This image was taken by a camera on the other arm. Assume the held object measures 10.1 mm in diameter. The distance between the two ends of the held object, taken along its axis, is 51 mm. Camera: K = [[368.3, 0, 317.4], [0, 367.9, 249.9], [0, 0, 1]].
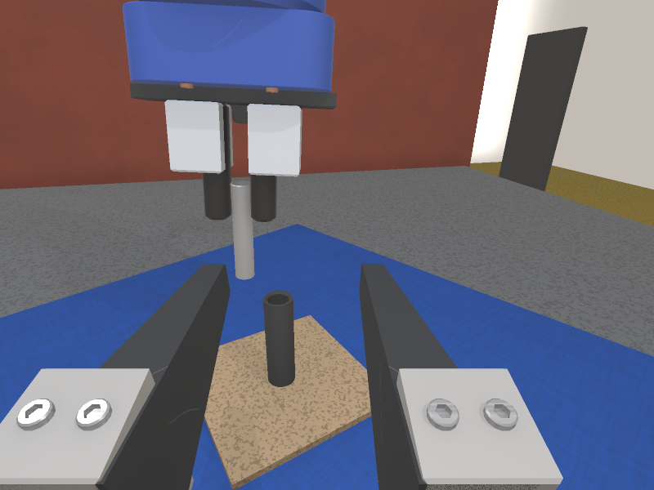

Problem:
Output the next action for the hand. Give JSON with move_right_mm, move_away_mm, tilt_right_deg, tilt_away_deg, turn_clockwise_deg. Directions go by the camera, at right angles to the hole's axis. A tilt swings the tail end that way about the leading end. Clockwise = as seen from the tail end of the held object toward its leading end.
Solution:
{"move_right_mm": 15.9, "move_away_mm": -26.3, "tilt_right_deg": -2, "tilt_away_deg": 2, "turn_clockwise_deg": 0}
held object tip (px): x=245, y=274
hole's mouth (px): x=278, y=298
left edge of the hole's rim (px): x=267, y=299
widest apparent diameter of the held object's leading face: 19 px
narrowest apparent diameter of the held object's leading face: 9 px

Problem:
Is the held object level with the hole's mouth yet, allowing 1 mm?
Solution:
yes
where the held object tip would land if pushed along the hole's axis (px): x=245, y=275
